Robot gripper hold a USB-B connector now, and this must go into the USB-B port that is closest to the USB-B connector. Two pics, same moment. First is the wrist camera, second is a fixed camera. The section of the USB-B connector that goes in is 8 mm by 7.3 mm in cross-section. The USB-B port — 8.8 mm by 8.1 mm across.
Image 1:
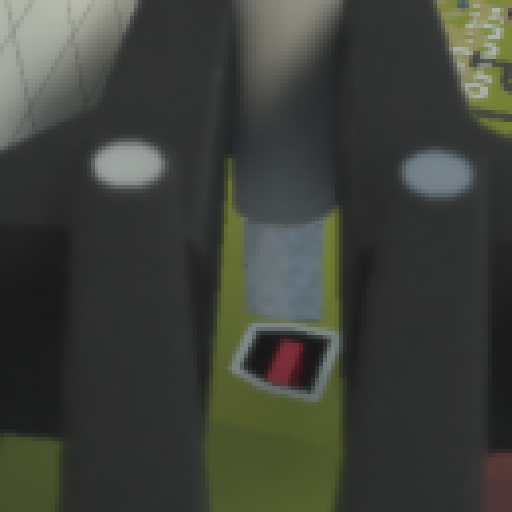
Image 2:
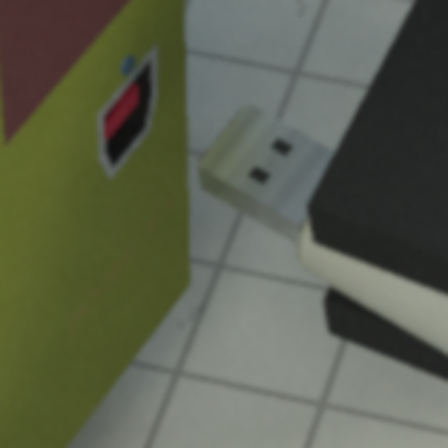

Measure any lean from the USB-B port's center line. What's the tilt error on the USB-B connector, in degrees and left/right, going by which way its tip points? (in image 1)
2° right
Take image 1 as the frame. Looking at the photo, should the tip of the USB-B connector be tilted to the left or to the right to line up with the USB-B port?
To the left.
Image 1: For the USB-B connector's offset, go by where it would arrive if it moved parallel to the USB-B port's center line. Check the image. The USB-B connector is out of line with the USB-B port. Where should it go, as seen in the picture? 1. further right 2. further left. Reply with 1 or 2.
1
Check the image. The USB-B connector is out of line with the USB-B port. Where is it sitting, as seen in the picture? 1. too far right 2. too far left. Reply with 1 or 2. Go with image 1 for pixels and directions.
2
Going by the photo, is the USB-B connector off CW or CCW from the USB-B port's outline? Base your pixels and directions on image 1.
It's off 14° CCW.
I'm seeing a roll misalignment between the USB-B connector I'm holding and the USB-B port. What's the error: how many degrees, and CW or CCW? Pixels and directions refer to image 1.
14° CCW
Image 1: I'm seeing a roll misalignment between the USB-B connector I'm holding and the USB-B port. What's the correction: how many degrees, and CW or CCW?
14° CW
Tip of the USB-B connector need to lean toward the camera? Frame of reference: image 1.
No
